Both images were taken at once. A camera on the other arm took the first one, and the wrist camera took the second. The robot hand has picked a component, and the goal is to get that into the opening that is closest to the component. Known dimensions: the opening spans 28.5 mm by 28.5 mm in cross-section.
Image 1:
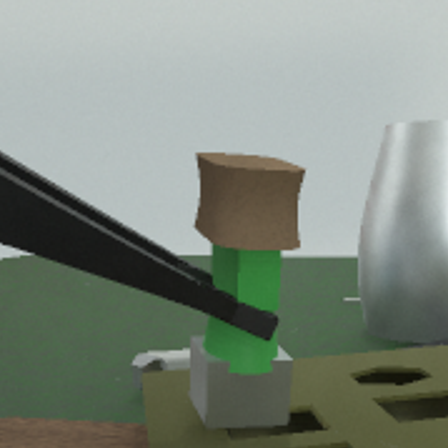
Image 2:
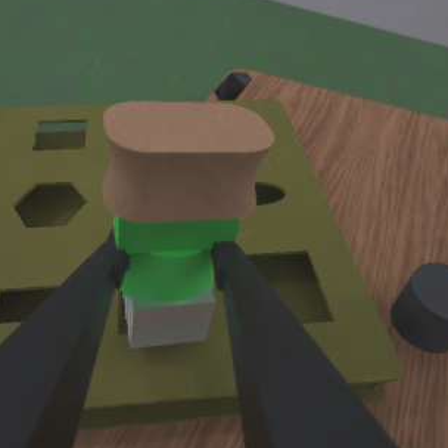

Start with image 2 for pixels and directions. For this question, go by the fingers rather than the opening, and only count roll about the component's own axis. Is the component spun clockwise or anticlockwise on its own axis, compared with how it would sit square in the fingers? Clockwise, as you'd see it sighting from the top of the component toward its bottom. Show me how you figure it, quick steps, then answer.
Across its bottom, its midline runs from (127, 318) to (195, 312)
Square in the fingers, that would run from (127, 312) to (195, 318)
So it's rolled about 13° anticlockwise
Answer: Anticlockwise
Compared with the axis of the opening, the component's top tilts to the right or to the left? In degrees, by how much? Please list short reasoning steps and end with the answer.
Bottom at (161, 315)
50 mm back along its center line: (178, 201)
If it were straight, that would be at (159, 214)
The difference has a component of 19.4 px to the right
At about 3.67 px/mm, that's 19.4 / 3.67 = 5.3 mm
Its top leans asin(5.3 / 50) = 6° that way, so its bottom points to the left
Answer: Right, 6 degrees
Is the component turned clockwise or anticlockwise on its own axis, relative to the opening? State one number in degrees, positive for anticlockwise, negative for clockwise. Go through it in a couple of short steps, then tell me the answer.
Across its bottom, its midline runs from (127, 318) to (195, 312)
Matched to the opening, that would run from (127, 315) to (195, 314)
So it's rolled about 6° anticlockwise
Answer: 6
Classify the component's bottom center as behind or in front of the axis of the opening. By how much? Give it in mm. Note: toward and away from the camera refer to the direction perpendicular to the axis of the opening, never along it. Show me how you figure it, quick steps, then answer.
Image 2: bottom at (161, 315), opening at (159, 294)
Image 1: bottom at (237, 413), opening at (273, 421)
Let g be the gap along the axis, d the offset away from image 2's camera, and s the offset to the right in image 2
s ≈ 0.7 mm
In image 2 it looks -7.0 mm out along the axis: 0.56 g + 0.83 d = -7.0
In image 1 it looks 3.3 mm out along the axis: 0.96 g + 0.03 d - 0.27 s = 3.3
Solving: g = 4.0 mm, d = -11.1 mm
Answer: In front, 11.1 mm
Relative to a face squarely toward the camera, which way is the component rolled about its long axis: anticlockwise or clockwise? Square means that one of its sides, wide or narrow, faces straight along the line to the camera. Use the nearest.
Anticlockwise
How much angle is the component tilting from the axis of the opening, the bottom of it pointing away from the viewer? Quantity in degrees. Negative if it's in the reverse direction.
-6
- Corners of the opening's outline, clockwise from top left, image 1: (223, 414), (309, 405), (328, 428), (234, 438)
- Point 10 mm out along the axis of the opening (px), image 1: (271, 390)
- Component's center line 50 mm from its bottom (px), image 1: (245, 248)
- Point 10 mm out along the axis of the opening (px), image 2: (159, 278)
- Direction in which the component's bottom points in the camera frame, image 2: [-0.13, 0.77, 0.62]
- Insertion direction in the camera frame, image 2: [-0.03, 0.70, 0.71]
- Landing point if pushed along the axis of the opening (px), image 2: (162, 321)
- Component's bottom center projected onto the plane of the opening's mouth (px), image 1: (238, 425)
